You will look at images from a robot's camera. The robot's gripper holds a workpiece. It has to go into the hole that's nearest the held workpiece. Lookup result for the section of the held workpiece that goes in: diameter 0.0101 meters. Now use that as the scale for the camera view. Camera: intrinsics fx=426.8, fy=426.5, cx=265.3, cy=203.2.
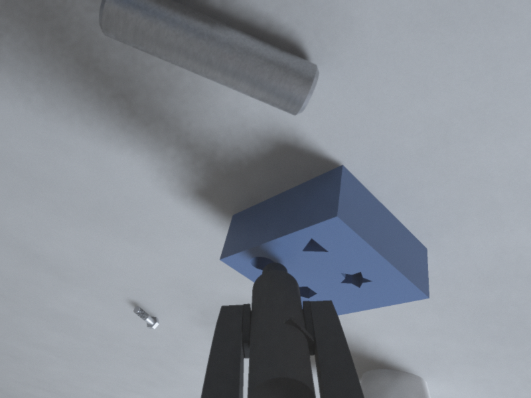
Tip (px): [274, 273]
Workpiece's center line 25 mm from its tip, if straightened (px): [262, 334]
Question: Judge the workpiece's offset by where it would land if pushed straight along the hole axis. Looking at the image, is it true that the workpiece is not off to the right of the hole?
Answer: No
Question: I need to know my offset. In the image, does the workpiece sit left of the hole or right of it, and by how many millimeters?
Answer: Right of it, 5.3 mm
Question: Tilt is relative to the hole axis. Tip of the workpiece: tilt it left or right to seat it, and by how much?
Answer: Right by 6°
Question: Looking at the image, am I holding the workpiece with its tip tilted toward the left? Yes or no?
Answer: Yes
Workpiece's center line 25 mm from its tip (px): [276, 309]
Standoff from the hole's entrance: 3.7 mm
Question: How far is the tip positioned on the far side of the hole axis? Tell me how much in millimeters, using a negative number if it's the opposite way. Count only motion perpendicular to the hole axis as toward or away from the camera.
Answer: -1.1
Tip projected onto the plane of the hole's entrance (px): [276, 265]
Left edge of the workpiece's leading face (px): [262, 271]
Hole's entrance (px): [263, 263]
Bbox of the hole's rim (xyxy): [250, 256, 276, 270]
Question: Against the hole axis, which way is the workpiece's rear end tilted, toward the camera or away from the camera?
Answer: Toward
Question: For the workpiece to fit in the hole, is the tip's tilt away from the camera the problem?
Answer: Yes
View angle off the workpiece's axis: 29°
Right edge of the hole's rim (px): [276, 266]
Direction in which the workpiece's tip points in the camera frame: [-0.01, -0.33, 0.94]
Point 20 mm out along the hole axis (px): [252, 310]
